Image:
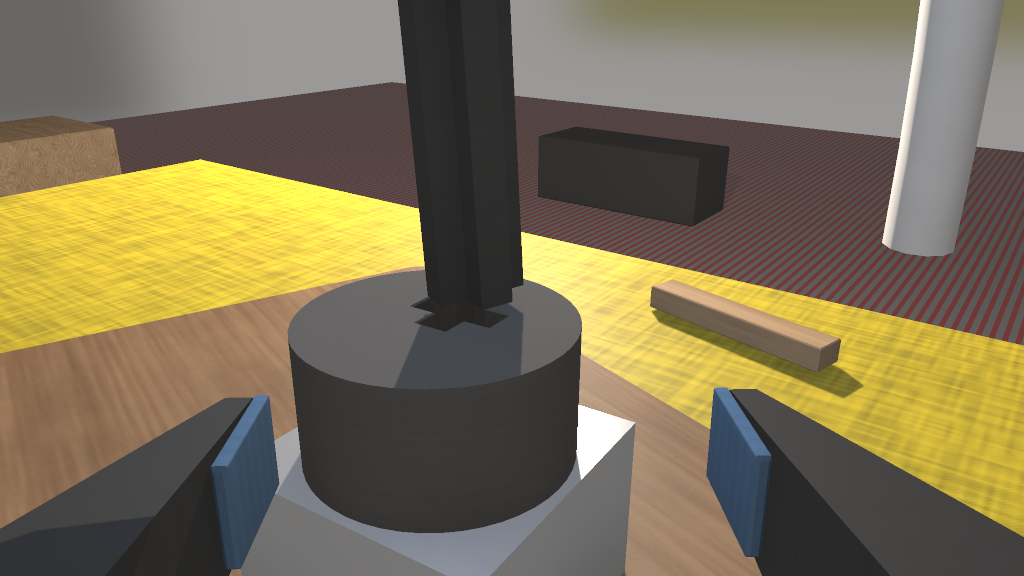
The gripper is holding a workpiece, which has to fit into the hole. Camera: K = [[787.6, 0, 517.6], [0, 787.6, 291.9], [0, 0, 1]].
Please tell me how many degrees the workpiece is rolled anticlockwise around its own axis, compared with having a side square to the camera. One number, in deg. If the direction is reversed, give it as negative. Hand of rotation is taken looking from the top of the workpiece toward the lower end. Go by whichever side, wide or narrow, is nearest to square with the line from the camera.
+25
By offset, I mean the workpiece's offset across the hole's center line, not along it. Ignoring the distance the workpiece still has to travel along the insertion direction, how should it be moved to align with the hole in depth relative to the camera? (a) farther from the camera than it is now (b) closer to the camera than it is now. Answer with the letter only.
b
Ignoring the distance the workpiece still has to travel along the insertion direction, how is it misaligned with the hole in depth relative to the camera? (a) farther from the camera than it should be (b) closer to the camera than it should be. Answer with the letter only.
a
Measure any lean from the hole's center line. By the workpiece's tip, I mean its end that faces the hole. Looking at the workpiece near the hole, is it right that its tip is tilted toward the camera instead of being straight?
No
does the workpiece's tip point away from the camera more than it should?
yes
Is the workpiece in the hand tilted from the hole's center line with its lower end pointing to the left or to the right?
Right
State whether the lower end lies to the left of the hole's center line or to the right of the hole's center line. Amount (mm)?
Right, 4 mm
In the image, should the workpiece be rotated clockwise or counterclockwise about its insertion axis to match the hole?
counterclockwise
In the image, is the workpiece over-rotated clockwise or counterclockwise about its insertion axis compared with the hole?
clockwise
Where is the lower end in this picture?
(476, 290)
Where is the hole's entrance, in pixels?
(459, 310)
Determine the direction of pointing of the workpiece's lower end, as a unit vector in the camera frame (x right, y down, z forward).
[0.05, 0.91, 0.41]
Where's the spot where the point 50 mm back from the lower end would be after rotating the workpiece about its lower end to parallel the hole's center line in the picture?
(473, 89)
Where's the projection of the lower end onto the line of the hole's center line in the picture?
(459, 298)
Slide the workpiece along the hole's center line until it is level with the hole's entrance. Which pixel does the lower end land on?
(476, 302)
